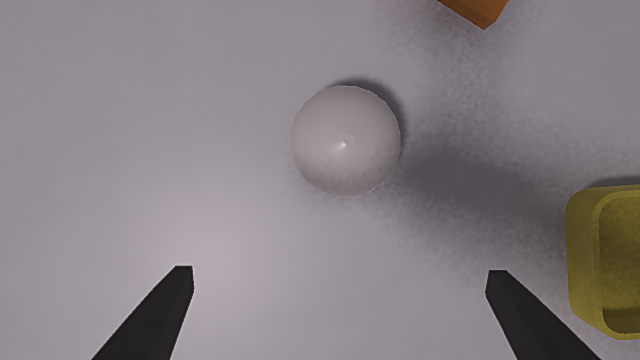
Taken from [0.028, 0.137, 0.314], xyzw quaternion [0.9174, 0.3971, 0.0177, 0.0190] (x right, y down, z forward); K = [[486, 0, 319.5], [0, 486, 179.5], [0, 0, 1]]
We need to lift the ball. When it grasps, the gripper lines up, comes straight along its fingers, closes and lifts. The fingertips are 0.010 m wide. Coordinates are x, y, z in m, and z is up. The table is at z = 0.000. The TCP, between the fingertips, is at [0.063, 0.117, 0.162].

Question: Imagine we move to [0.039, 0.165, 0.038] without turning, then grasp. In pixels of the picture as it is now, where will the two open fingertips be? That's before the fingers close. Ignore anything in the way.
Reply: [278, 135] and [442, 138]

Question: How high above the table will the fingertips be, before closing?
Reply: 0.038 m

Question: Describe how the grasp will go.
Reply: It's held firmly, and lifts cleanly.

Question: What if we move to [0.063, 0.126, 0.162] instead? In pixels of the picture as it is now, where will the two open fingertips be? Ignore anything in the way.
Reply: [214, 257] and [507, 261]
